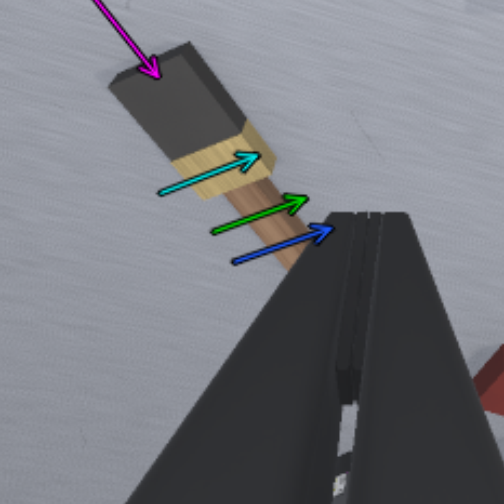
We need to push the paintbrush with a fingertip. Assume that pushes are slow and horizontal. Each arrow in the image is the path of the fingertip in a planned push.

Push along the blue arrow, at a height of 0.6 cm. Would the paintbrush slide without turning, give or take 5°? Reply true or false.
false
